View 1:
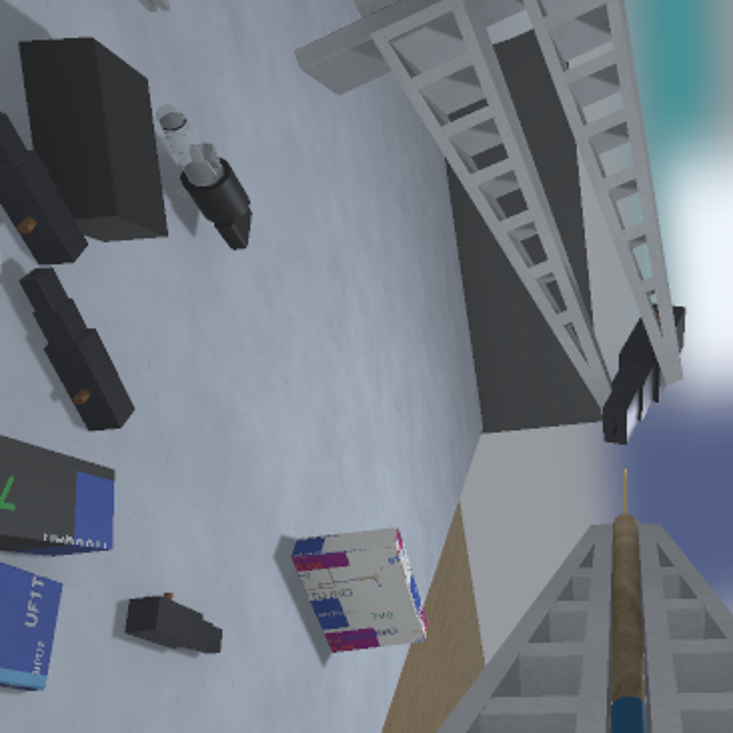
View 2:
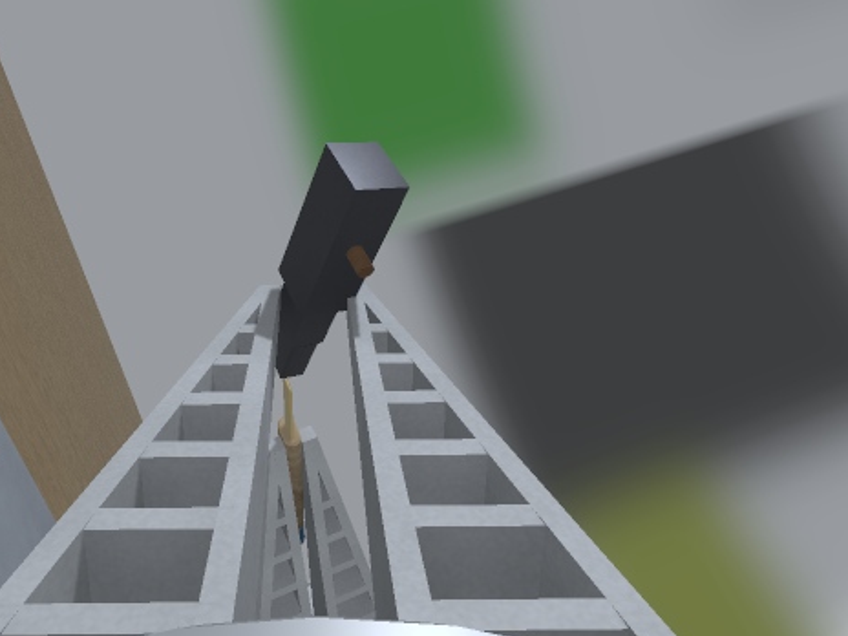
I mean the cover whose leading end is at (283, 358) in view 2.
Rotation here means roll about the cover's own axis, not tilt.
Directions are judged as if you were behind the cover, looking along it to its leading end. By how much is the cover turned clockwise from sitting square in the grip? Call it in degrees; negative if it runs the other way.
-23

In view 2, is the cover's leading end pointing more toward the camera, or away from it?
Away

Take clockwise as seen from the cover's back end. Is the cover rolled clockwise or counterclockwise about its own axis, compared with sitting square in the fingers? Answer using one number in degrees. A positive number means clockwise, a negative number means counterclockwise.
-23

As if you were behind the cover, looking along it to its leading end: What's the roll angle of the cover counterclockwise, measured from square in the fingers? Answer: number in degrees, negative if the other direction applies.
+23
